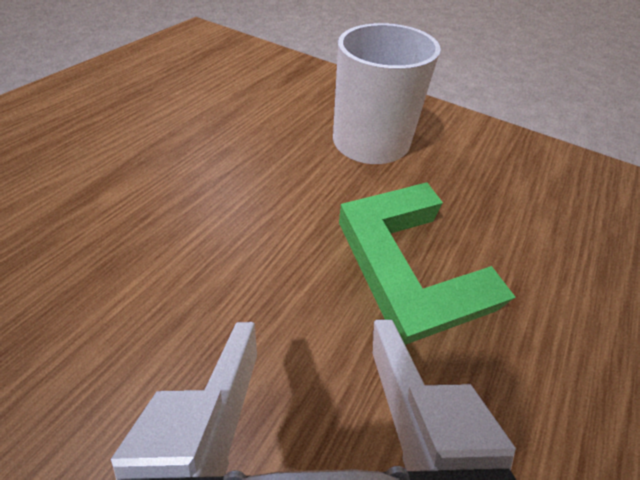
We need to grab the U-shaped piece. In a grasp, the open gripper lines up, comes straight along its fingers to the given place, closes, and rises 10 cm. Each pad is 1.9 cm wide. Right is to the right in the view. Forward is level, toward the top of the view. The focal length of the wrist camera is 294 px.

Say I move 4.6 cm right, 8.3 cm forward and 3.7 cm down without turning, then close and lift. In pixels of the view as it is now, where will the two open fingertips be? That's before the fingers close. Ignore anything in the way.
(342, 238) and (416, 238)

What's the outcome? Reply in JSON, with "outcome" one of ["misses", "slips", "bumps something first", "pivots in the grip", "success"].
{"outcome": "success"}

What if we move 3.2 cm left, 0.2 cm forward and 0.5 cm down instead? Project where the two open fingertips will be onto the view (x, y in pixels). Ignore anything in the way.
(192, 338) and (305, 336)

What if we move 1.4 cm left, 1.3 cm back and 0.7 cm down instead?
(223, 373) and (342, 370)

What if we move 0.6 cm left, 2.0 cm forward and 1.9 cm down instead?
(255, 313) and (352, 312)

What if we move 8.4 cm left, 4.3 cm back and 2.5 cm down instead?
(62, 454) and (185, 450)
